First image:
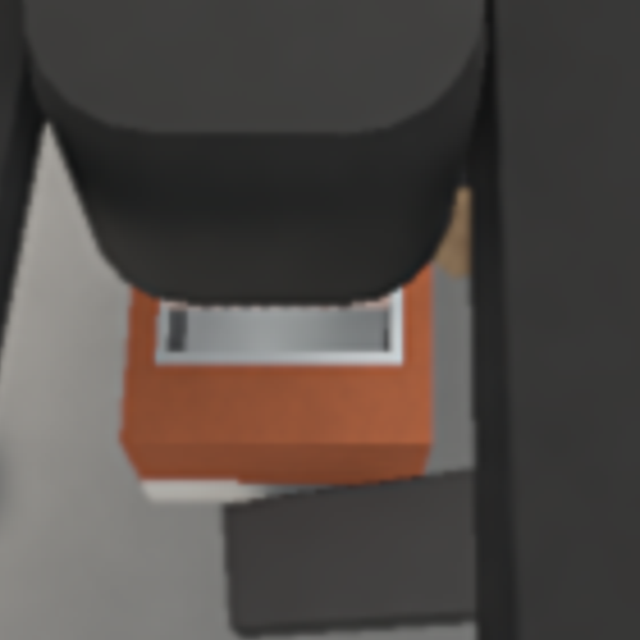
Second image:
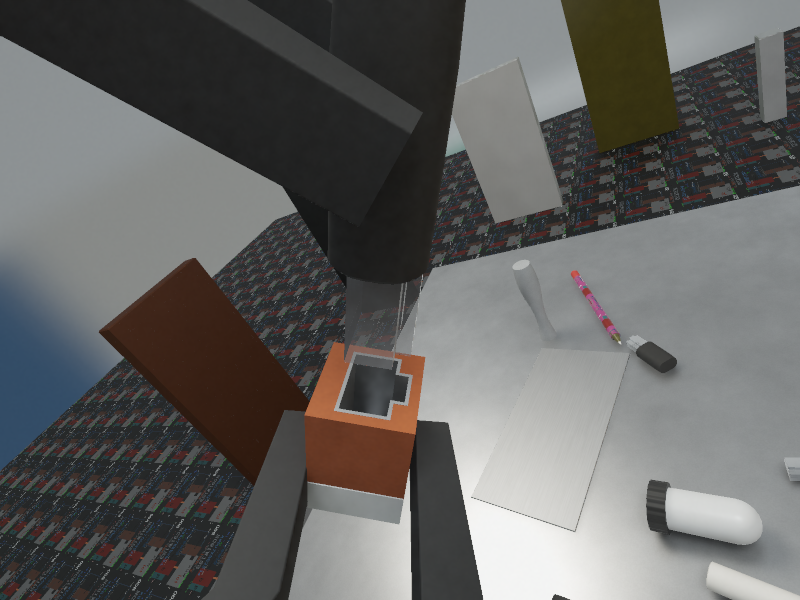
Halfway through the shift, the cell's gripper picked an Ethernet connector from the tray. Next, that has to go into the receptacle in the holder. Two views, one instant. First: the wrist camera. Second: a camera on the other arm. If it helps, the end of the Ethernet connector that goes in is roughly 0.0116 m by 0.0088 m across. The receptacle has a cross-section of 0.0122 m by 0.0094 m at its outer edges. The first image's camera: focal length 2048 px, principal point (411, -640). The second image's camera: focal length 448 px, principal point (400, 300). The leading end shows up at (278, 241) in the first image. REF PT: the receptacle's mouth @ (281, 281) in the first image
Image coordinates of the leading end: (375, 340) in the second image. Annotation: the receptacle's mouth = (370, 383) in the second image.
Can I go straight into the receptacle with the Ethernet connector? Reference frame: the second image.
Yes. It's lined up and straight, so slide it straight in.
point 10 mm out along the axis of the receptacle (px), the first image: (278, 239)
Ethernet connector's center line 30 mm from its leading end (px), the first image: (264, 68)
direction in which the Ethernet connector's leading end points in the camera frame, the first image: [-0.03, 0.58, 0.81]
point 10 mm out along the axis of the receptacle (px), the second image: (374, 334)
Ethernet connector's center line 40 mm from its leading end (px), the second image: (401, 20)
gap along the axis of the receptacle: 9 mm
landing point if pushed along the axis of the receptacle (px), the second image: (371, 383)
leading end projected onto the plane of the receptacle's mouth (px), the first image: (281, 277)
